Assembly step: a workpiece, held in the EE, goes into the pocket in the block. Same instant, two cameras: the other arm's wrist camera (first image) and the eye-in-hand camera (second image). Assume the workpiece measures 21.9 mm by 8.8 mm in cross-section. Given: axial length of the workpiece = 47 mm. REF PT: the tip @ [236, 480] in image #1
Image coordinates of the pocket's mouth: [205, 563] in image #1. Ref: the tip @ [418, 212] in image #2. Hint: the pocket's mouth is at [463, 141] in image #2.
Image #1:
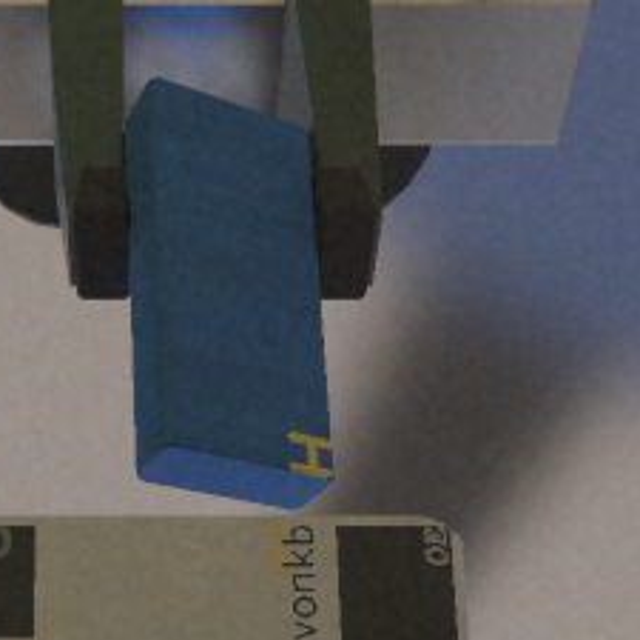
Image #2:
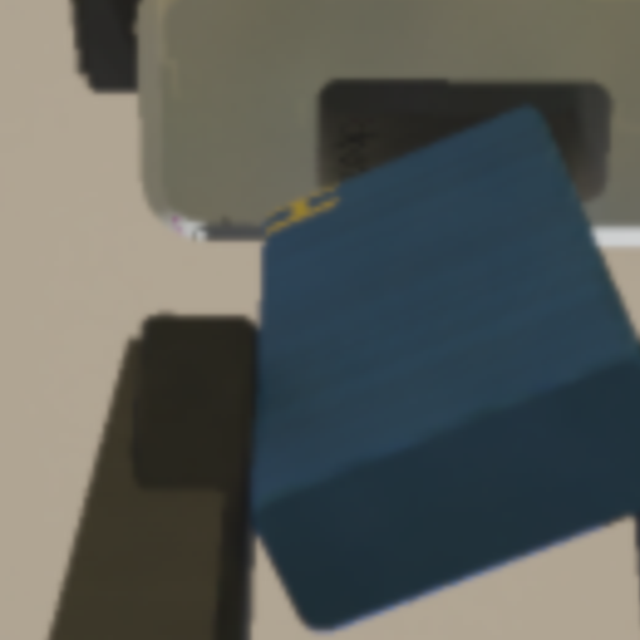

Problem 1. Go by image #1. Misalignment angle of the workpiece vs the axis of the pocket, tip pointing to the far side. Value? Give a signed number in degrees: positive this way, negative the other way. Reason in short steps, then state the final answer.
Tip at [236, 480]
30 mm back along its center line: [223, 250]
If it were straight, that would be at [230, 250]
The difference has a component of 1.1 px to the near side
At about 5.69 px/mm, that's 1.1 / 5.69 = 0.2 mm
Its back end leans asin(0.2 / 30) = 0° that way
Final answer: 0
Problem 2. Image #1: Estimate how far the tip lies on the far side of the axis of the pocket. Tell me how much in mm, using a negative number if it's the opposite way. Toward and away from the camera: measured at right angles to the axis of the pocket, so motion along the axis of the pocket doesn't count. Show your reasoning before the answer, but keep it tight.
Image #1: tip at [236, 480], pocket at [205, 563]
Image #2: tip at [418, 212], pocket at [463, 141]
Let g be the gap along the axis, d the offset away from image #1's camera, and s the offset to the right in image #1
s ≈ 3.5 mm
In image #1 it looks 9.1 mm out along the axis: 0.91 g - 0.41 d + 0.01 s = 9.1
In image #2 it looks 4.5 mm out along the axis: 0.28 g + 0.92 d - 0.27 s = 4.5
Solving: g = 11.1 mm, d = 2.5 mm
Final answer: 2.5
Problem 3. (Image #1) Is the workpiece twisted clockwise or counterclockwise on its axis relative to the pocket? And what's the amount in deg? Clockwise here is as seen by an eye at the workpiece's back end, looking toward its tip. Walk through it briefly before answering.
Across its tip, its midline runs from [148, 463] to [318, 496]
Matched to the pocket, that would run from [139, 483] to [332, 477]
So it's rolled about 24° counterclockwise
Final answer: counterclockwise, 24°
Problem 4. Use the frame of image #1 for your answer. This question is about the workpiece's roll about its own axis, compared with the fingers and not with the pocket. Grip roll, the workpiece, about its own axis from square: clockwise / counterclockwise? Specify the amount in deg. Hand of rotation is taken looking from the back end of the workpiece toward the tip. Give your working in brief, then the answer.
Across its tip, its midline runs from [148, 463] to [318, 496]
Square in the fingers, that would run from [139, 483] to [332, 477]
So it's rolled about 24° counterclockwise
Final answer: counterclockwise, 24°
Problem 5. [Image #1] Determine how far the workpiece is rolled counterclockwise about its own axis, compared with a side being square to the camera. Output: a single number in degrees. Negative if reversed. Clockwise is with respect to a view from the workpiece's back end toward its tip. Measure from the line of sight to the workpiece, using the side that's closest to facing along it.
30
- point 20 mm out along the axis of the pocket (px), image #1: [203, 399]
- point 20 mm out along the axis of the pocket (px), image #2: [477, 223]
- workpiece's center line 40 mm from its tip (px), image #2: [460, 440]
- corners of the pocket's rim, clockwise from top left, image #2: [316, 78], [613, 81], [605, 202], [315, 199]
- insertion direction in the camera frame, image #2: [0.01, -0.40, 0.92]
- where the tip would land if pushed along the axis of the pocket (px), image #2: [414, 167]
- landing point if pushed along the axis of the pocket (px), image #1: [238, 571]
